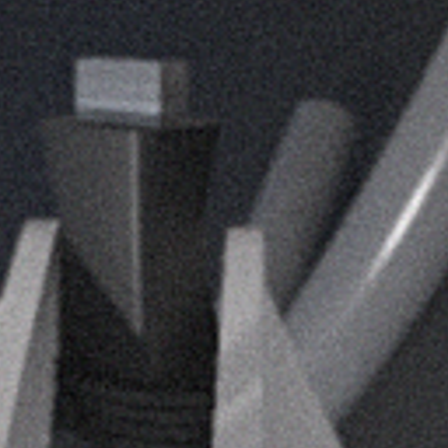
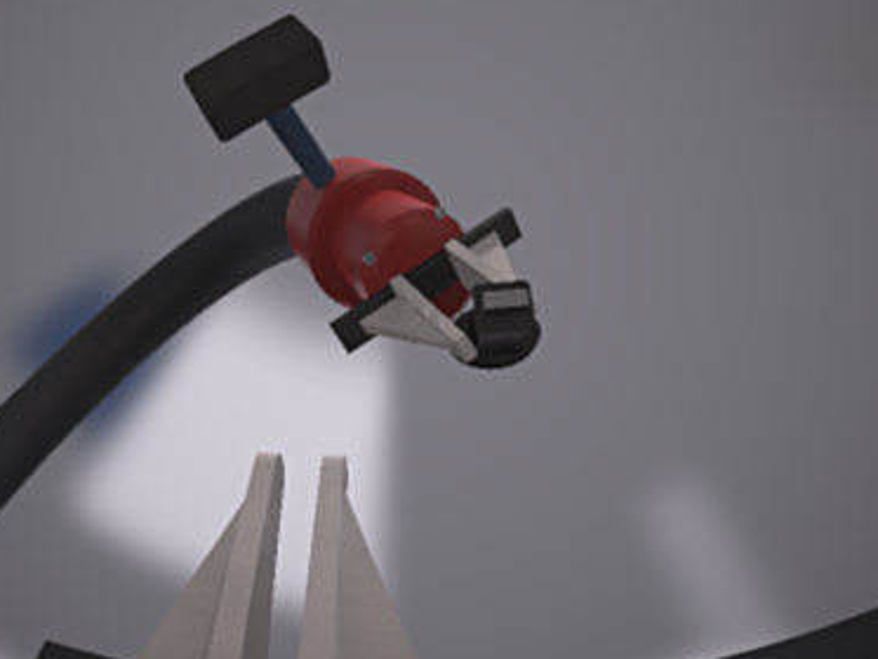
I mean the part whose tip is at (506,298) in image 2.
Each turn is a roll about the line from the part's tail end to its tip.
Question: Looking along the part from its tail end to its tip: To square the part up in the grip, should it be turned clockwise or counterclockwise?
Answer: clockwise
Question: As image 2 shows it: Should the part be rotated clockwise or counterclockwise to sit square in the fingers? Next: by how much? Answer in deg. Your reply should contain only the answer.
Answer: counterclockwise, 31°
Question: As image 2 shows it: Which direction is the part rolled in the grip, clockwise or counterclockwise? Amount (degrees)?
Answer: clockwise, 31°
